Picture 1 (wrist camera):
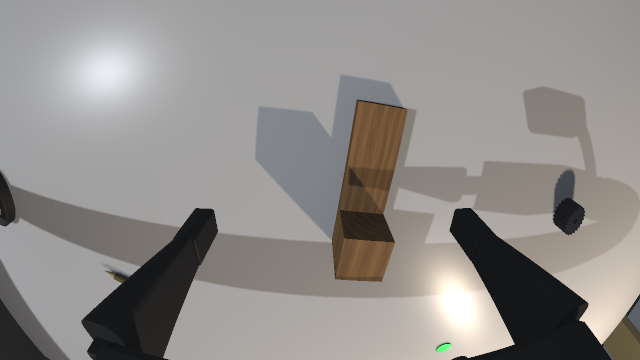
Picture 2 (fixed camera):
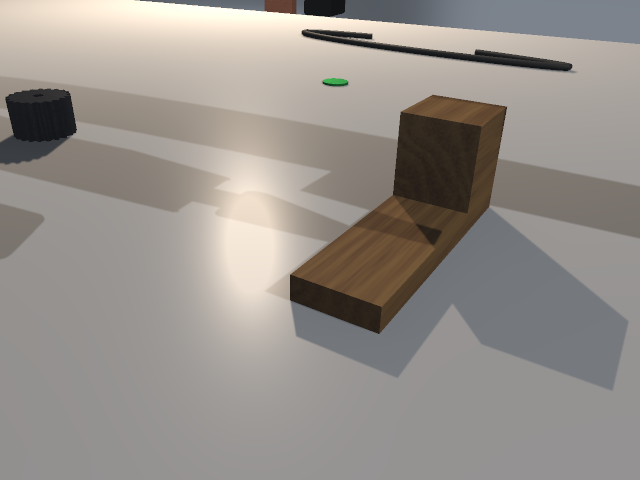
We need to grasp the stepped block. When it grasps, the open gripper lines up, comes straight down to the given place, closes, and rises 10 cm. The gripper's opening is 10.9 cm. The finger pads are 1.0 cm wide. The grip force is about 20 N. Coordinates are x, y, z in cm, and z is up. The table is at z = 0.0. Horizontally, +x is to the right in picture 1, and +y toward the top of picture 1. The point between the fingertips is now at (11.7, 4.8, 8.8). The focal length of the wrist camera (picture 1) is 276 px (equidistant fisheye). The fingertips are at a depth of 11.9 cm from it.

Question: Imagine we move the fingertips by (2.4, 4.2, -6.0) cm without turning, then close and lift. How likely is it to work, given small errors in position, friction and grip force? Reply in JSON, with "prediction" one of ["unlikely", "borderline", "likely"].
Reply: {"prediction": "unlikely"}

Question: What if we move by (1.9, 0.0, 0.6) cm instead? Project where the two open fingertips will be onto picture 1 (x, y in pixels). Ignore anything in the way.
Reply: (255, 228) and (489, 223)

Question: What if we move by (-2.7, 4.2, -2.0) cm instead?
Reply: (168, 123) and (395, 120)
